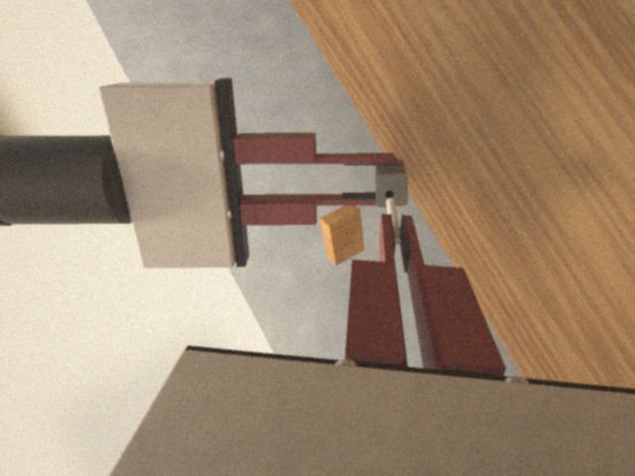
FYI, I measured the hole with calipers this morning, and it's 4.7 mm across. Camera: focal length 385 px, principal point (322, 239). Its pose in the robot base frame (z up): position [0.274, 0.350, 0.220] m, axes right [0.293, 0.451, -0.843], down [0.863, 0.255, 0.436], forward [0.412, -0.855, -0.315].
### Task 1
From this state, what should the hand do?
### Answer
It's lined up and straight, so slide it straight in.

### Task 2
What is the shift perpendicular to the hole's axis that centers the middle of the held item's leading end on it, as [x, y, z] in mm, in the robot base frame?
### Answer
[0.0, 0.0, 0.0]

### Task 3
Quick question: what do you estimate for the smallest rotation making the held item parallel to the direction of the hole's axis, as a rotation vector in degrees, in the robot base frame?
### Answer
[0, 0, 0]

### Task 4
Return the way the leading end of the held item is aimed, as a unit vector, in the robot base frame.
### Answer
[0.00, -0.82, -0.57]

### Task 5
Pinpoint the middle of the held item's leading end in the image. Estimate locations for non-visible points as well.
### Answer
(390, 201)

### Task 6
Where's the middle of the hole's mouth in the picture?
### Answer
(389, 194)

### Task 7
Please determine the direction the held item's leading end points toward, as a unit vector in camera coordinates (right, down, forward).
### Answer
[0.10, -0.46, 0.88]

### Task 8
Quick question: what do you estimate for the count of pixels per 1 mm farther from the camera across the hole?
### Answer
1.8

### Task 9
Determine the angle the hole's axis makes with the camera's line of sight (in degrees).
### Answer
21

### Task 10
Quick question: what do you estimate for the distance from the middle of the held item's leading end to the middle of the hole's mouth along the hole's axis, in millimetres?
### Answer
10.3

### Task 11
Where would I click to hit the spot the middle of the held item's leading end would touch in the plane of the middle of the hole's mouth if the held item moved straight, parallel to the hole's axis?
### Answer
(389, 194)
